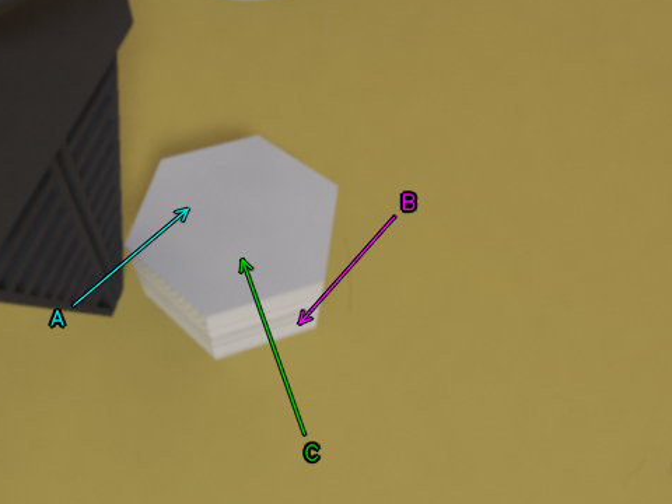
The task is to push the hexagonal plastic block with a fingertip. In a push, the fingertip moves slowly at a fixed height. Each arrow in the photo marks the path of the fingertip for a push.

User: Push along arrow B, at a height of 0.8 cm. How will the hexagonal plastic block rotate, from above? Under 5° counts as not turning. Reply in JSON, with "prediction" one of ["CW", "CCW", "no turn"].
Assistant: {"prediction": "CW"}
